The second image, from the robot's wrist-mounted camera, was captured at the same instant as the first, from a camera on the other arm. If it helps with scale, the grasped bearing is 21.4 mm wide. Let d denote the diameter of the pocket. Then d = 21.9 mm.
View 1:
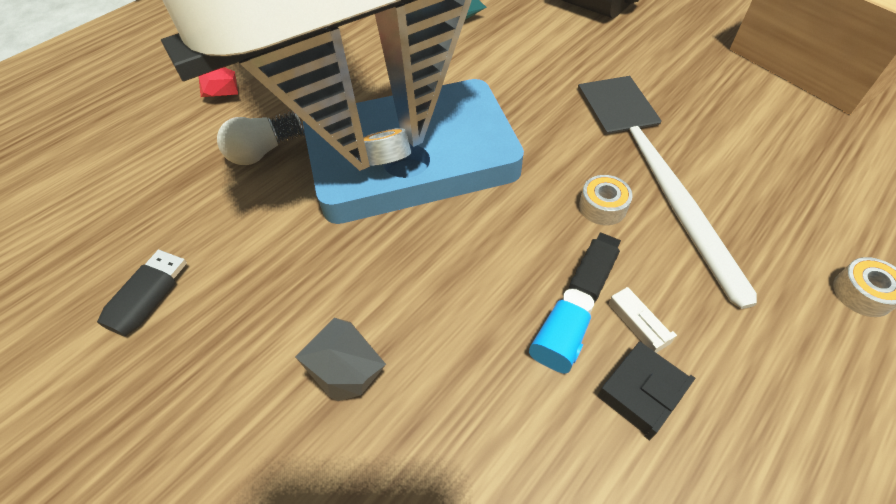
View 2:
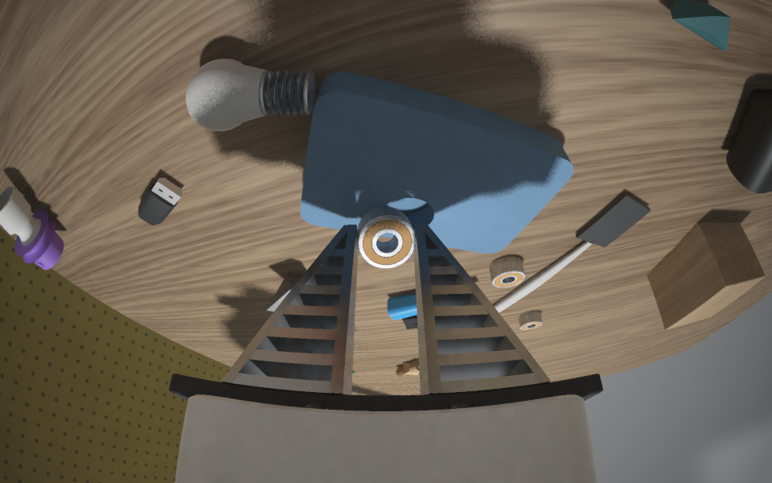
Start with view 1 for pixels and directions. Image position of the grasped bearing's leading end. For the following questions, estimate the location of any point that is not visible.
(387, 157)
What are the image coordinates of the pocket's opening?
(406, 160)
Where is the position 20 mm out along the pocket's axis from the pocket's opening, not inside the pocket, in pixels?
(402, 126)
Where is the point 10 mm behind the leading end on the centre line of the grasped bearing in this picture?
(381, 135)
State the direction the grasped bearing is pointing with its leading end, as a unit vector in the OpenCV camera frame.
[0.20, 0.89, 0.40]
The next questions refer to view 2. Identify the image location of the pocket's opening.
(407, 216)
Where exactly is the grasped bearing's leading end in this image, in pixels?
(384, 232)
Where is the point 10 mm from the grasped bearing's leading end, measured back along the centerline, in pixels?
(387, 242)
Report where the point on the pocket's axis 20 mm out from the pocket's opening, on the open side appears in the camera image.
(409, 258)
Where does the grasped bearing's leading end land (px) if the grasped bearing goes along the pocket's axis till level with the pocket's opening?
(384, 217)
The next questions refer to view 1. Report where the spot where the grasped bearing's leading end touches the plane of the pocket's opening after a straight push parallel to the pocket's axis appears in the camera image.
(389, 169)
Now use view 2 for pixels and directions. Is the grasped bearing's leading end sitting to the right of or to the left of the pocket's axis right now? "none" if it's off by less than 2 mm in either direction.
Left
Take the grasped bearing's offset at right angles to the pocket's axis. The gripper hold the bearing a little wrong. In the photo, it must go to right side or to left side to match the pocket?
Right side
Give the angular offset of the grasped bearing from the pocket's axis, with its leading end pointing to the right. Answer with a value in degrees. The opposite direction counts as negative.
-8
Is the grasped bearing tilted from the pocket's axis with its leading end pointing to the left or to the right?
Left
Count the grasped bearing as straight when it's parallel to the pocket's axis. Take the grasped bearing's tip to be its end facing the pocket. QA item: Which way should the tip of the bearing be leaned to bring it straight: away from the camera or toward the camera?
The tip should be leaned 31° toward the camera.
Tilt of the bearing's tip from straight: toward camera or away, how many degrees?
Away, 31°
